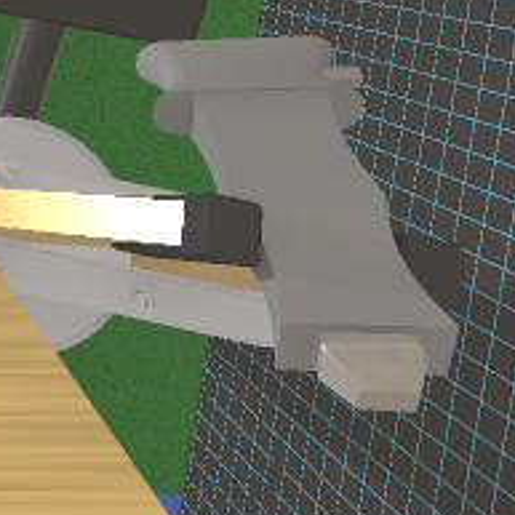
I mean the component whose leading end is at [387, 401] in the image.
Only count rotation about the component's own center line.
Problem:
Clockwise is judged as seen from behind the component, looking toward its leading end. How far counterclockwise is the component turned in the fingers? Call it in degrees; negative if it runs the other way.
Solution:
-17
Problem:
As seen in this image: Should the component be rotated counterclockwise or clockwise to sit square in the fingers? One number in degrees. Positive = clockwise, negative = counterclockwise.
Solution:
17
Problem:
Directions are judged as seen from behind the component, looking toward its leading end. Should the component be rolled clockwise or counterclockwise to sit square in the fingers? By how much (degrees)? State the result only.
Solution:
Counterclockwise, 17°
